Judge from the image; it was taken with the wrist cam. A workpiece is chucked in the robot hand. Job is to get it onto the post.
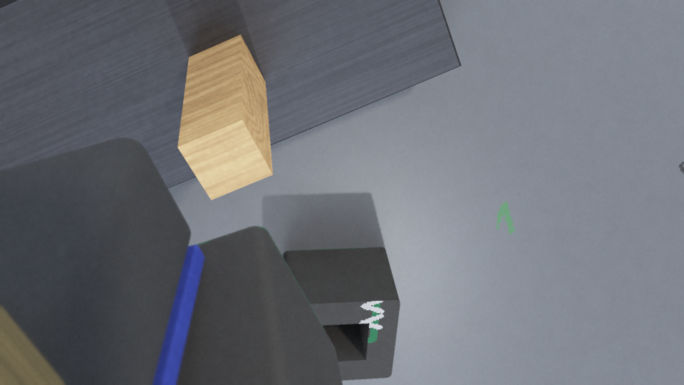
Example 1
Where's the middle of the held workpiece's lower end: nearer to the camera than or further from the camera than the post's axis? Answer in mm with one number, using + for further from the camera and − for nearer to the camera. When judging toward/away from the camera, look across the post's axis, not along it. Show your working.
Leading end at (190, 330), post at (226, 161)
Gap along the axis ≈ 41.7 mm
Pushed straight on, it lands at (202, 146)
Its miss has a component of 13.2 px nearer to the camera
Scale that way ≈ 5.28 px/mm
Offset = 13.2 / 5.28 = 2.5 mm
Final answer: -2.5
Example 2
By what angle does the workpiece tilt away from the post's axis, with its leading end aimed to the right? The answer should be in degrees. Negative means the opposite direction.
-6
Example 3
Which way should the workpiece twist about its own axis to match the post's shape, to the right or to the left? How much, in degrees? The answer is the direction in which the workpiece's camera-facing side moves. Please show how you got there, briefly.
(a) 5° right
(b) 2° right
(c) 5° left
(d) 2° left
Across its leading end, its midline runs from (78, 366) to (304, 293)
Matched to the post, that would run from (83, 370) to (301, 288)
So it's rolled about 5° to the right
Final answer: c
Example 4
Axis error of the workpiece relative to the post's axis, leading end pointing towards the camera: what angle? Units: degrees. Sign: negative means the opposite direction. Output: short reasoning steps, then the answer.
If it were straight, the workpiece would be seen about 44° from end-on
It's seen about 56° from end-on
Its rear end leans 56 - 44 = 12° further from the camera, so its leading end points nearer to the camera
Final answer: 12
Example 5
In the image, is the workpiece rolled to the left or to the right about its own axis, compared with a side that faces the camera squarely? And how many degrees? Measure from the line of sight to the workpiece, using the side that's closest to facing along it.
left, 22°
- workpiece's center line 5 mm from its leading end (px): (192, 368)
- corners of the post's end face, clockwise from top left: (177, 147), (242, 119), (272, 174), (211, 200)
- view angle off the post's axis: 31°
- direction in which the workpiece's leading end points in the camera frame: [-0.18, -0.72, 0.67]
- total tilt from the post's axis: 13°
